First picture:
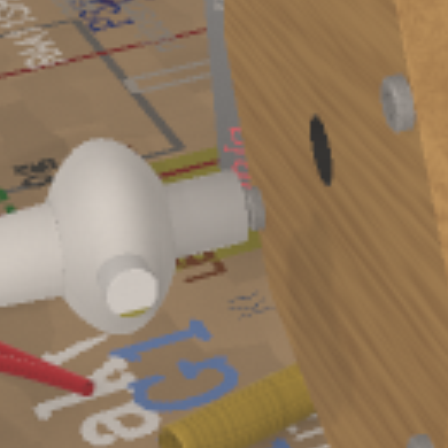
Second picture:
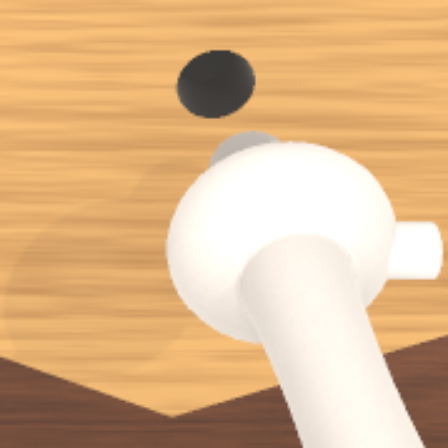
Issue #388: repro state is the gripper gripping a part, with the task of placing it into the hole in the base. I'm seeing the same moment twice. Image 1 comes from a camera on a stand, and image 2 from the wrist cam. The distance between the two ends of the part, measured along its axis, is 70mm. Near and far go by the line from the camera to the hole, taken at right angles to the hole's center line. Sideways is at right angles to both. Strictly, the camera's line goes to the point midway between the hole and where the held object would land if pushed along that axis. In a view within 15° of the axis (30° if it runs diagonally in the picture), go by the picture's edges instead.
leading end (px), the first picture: [239, 205]
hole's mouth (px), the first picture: [321, 150]
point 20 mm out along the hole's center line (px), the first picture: [181, 182]
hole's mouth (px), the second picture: [215, 84]
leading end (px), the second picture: [248, 164]
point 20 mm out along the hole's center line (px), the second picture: [247, 164]
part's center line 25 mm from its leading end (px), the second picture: [295, 281]
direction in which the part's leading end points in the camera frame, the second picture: [0.02, -0.48, 0.88]
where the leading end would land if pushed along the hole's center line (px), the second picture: [227, 113]
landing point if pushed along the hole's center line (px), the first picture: [328, 184]
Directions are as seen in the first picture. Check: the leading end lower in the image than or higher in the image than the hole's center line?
lower
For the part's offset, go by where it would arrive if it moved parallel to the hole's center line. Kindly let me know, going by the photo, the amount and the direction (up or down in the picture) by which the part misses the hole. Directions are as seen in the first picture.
Down, 4.8 mm
